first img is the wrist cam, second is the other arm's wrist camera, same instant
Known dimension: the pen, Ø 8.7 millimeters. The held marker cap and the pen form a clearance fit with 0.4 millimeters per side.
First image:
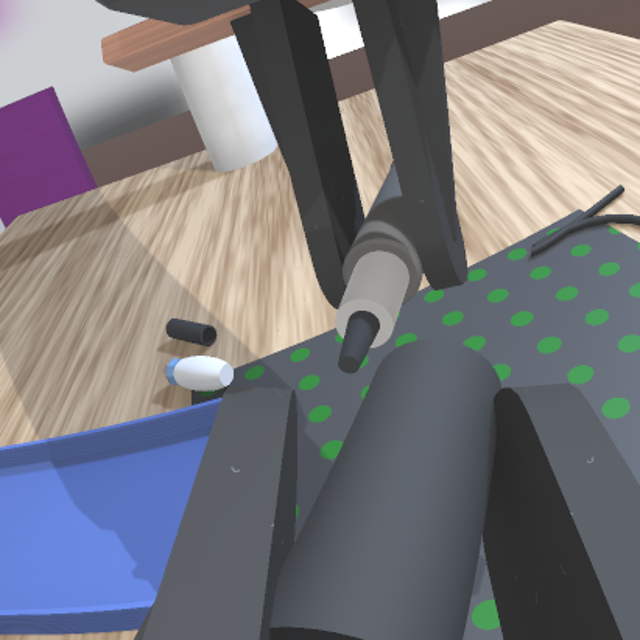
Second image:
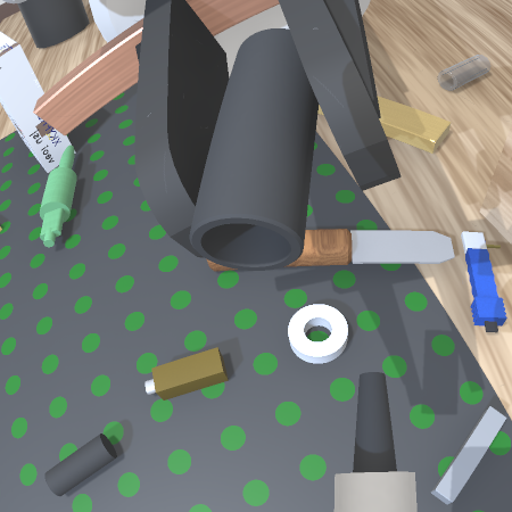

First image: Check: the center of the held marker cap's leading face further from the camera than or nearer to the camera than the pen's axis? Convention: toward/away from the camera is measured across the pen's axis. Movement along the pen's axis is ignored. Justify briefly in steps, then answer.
The first image: leading end at (437, 390), pen at (348, 365)
The second image: leading end at (245, 247), pen at (372, 375)
Let g be the gap along the axis, d the offset away from the first image's camera, and s the offset to the right in the first image
s ≈ 9.6 mm
In the first image it looks -0.3 mm out along the axis: 0.59 g + 0.8 d - 0.09 s = -0.3
In the second image it looks 13.8 mm out along the axis: 0.97 g - 0.23 d - 0.1 s = 13.8
Solving: g = 13.1 mm, d = -9.0 mm
Answer: Nearer
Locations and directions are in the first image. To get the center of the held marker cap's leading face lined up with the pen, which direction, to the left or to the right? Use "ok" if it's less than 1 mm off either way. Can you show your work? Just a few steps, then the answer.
Leading end at (437, 390), pen at (348, 365)
Gap along the axis ≈ 13.0 mm
Pushed straight on, it lands at (446, 321)
Its miss has a component of 83.9 px to the right
Scale that way ≈ 8.73 px/mm
Offset = 83.9 / 8.73 = 9.6 mm
Answer: Left
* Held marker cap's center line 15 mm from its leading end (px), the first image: (404, 502)
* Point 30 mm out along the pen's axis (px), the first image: (271, 556)
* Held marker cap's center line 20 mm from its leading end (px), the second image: (269, 112)
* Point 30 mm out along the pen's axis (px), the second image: (361, 147)
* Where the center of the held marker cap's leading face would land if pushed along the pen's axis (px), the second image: (238, 367)
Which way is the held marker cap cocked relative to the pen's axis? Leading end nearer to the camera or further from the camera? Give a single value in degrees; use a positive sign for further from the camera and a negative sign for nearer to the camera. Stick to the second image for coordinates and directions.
2
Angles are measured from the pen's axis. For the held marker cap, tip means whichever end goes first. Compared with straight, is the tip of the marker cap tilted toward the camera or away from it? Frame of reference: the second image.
The tip is tilted 2° away from the camera.
